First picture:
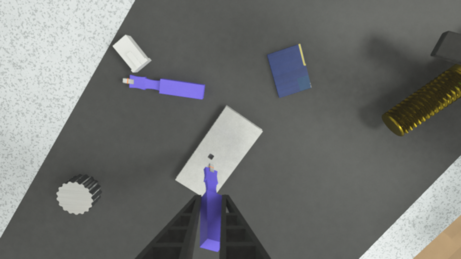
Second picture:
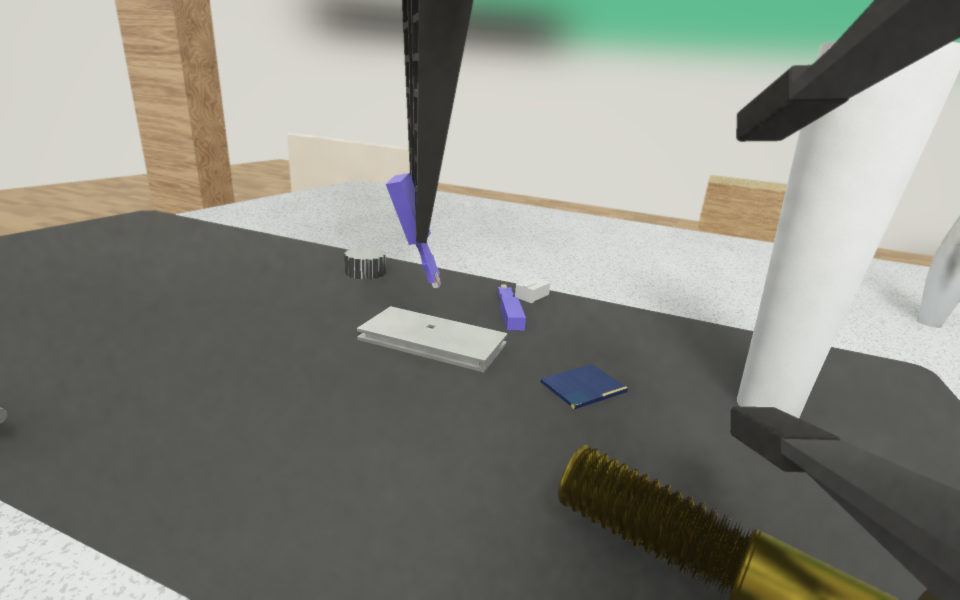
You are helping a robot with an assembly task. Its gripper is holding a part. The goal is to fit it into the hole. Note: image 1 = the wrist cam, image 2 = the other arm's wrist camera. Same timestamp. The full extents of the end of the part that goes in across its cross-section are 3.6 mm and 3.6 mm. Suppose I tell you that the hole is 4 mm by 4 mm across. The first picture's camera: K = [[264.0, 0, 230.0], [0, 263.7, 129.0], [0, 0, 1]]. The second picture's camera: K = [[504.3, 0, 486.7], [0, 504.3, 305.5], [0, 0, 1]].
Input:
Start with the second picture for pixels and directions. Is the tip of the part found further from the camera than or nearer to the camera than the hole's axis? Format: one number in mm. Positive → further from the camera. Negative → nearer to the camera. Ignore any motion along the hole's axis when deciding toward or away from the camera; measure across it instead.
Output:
-1.3

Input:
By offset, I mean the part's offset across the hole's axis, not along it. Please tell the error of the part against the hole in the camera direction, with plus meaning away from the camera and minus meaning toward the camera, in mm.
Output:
-1.3 mm

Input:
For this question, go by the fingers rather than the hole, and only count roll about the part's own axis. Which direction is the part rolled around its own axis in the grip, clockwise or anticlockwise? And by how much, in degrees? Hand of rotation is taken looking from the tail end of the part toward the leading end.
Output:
Hard to tell from this view: probably between 60° clockwise and 12° clockwise. I'd look again from closer, or from another side.

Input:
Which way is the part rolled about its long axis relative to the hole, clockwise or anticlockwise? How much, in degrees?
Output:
Unclear from this view: probably between 23° clockwise and 25° anticlockwise. A closer look or another angle would help.

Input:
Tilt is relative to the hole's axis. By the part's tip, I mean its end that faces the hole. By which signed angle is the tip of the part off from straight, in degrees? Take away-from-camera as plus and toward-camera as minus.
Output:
+9°
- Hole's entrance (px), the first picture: (210, 156)
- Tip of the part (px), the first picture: (210, 165)
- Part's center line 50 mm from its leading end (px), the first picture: (212, 231)
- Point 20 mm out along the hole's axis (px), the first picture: (208, 166)
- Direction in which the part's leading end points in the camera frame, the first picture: [-0.08, -0.57, 0.82]
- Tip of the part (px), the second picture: (437, 286)
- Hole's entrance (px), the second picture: (430, 326)
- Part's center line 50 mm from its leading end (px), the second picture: (403, 193)
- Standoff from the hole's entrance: 23.2 mm
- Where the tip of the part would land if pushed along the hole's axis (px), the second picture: (435, 327)
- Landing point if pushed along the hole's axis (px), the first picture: (213, 153)
